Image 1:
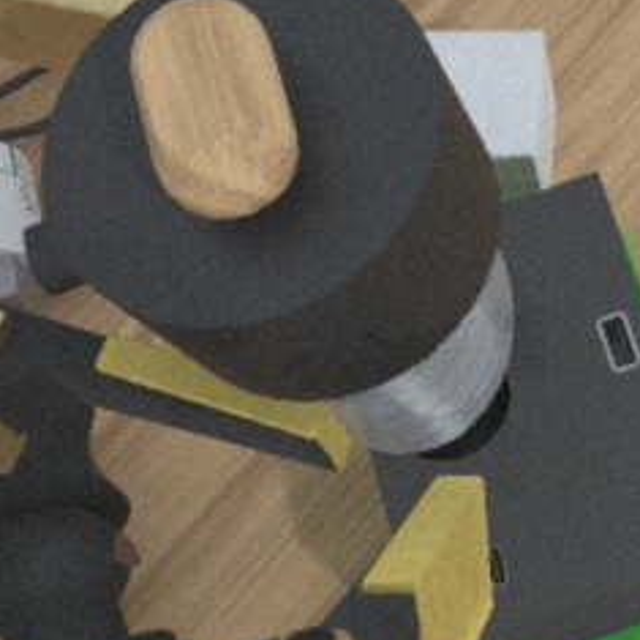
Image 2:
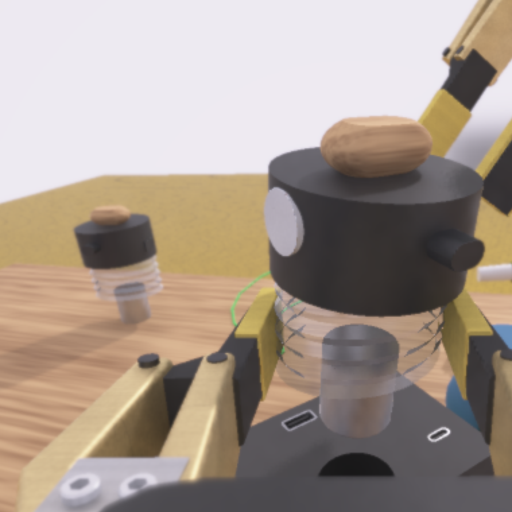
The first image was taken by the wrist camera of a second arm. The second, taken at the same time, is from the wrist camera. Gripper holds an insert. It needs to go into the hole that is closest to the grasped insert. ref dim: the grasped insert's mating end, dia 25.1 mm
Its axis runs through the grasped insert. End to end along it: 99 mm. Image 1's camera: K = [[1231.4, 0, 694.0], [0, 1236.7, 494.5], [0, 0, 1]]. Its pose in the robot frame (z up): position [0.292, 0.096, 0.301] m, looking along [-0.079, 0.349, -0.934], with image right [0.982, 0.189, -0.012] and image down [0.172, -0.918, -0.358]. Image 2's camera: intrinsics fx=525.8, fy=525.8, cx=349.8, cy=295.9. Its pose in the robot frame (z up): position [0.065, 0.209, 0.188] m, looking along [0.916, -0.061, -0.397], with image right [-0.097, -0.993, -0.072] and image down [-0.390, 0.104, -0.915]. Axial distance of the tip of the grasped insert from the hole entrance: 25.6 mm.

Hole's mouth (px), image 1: (447, 401)
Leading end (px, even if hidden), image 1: (440, 358)
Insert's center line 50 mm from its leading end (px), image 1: (342, 248)
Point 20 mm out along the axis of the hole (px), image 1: (420, 363)
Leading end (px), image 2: (355, 414)
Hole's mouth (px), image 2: (356, 481)
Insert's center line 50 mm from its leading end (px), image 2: (365, 287)
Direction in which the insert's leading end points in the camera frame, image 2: [-0.06, 0.88, 0.47]
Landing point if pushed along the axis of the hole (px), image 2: (356, 468)
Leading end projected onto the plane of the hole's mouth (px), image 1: (473, 408)
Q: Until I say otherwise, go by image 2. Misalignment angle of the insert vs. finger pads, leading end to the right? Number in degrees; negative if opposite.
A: -5
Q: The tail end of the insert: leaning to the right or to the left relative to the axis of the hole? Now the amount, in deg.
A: Right, 5°
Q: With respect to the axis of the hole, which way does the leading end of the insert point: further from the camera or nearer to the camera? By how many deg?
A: Further, 1°
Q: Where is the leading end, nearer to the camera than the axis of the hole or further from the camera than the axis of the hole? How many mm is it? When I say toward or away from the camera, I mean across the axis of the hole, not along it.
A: Further, 6.3 mm
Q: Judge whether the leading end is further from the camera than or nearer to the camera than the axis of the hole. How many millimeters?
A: Further, 6.3 mm
